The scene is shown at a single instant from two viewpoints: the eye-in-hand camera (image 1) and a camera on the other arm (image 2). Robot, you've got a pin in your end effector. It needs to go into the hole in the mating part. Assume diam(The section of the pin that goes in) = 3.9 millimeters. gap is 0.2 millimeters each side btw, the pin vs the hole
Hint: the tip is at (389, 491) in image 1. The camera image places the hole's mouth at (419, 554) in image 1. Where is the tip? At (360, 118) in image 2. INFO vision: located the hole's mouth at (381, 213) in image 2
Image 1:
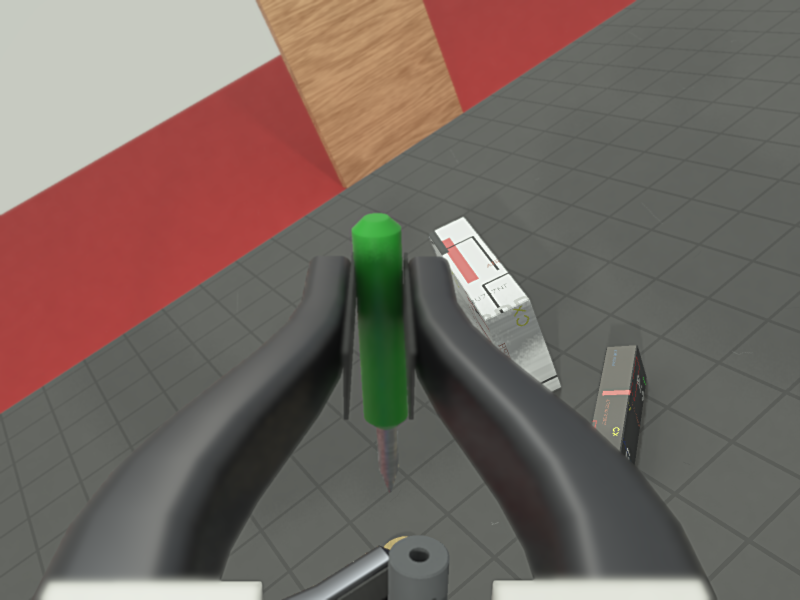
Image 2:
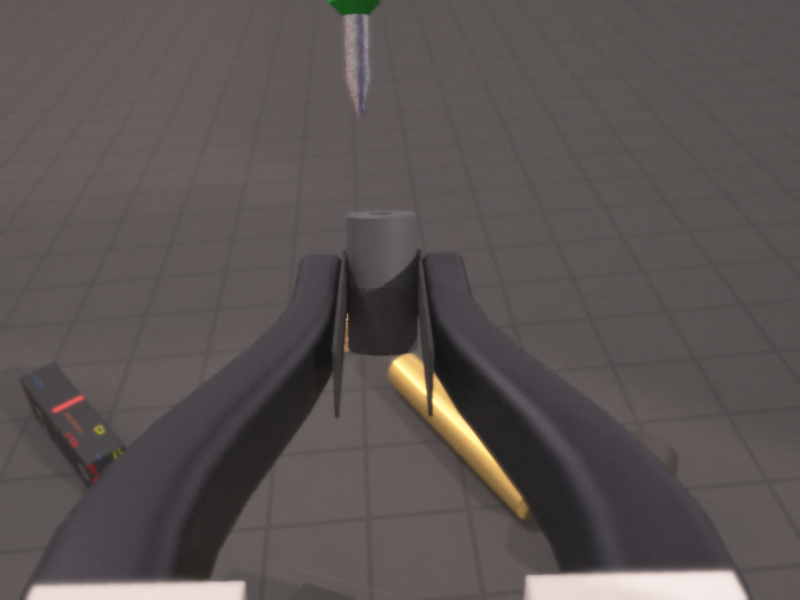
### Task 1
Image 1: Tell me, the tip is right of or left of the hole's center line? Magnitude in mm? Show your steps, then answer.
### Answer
Tip at (389, 491), hole at (419, 554)
Gap along the axis ≈ 16.0 mm
Pushed straight in, it lands at (389, 554)
Its miss has a component of 30.1 px left
Scale that way ≈ 4.86 px/mm
Offset = 30.1 / 4.86 = 6.2 mm
Answer: 6.2 mm left
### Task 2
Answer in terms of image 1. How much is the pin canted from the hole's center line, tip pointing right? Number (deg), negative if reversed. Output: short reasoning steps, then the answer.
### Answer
Tip at (389, 491)
50 mm back along its center line: (377, 256)
If it were straight, that would be at (393, 256)
The difference has a component of 15.1 px left
At about 5.83 px/mm, that's 15.1 / 5.83 = 2.6 mm
Its back end leans asin(2.6 / 50) = 3° that way, so its tip points right
Answer: 3
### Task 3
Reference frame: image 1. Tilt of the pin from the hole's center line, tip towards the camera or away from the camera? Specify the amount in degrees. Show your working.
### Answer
Tip at (389, 491)
50 mm back along its center line: (377, 256)
If it were straight, that would be at (393, 256)
The difference has a component of 0.0 px towards the camera
At about 2.21 px/mm, that's 0.0 / 2.21 = 0.0 mm
Its back end leans asin(0.0 / 50) = 0° that way
Answer: 0°
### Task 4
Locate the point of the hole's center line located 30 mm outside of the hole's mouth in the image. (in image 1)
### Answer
(423, 433)
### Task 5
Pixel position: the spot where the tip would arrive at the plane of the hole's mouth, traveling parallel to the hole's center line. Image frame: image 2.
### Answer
(361, 216)
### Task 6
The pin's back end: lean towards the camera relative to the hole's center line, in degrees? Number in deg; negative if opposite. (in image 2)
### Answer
3
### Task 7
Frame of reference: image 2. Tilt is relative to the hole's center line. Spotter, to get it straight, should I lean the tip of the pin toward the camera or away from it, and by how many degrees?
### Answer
Toward the camera, 3°
